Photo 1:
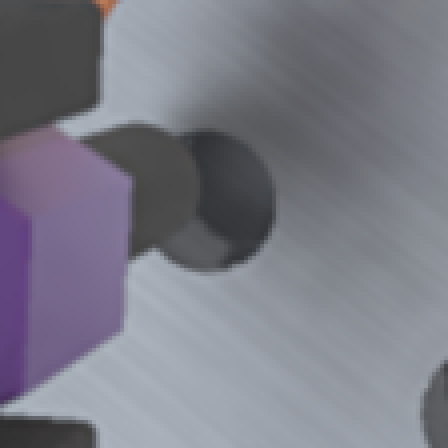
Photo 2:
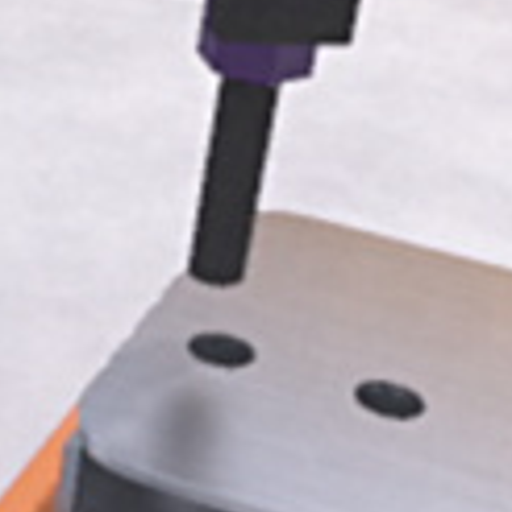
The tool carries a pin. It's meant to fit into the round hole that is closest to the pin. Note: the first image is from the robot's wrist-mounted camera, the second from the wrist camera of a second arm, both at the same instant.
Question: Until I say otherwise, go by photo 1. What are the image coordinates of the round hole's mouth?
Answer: (205, 201)

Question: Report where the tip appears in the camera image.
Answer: (140, 184)

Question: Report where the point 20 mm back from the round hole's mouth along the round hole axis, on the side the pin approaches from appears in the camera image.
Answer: (151, 234)

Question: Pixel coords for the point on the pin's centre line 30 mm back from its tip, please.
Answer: (38, 227)

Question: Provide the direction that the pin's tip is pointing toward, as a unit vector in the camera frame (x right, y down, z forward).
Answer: [0.27, 0.01, 0.96]

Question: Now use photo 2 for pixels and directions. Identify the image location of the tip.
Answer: (214, 276)

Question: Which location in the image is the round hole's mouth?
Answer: (221, 350)

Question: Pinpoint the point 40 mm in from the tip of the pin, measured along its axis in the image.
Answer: (255, 55)

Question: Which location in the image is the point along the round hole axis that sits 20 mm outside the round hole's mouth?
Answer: (240, 250)

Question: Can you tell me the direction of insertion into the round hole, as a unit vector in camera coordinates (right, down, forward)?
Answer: [-0.11, 0.86, 0.50]

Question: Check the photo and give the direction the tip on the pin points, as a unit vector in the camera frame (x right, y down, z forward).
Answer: [-0.12, 0.87, 0.48]

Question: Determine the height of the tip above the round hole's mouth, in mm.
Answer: 13.4 mm

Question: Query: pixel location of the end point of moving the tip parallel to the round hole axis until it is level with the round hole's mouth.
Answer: (203, 341)

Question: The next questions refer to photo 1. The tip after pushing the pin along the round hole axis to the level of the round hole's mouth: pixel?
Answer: (177, 165)

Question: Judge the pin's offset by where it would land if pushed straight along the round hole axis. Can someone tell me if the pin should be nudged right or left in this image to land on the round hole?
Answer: It should be nudged right.

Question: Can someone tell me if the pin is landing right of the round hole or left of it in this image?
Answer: It's landing left of it.

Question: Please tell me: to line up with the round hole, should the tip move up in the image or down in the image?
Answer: down

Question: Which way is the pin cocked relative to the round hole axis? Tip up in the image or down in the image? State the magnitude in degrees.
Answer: down, 1.3 deg

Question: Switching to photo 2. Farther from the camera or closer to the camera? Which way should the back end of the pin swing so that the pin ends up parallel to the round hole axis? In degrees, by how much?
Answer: closer, 1.4 deg

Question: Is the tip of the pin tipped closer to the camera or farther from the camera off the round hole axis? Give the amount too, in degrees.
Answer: closer, 1.4 deg

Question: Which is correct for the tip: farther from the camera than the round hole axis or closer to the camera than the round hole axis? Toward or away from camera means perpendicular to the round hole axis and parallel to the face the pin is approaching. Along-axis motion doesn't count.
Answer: farther

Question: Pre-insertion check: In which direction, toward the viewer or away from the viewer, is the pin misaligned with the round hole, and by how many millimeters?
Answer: Away from the viewer, 1.9 mm
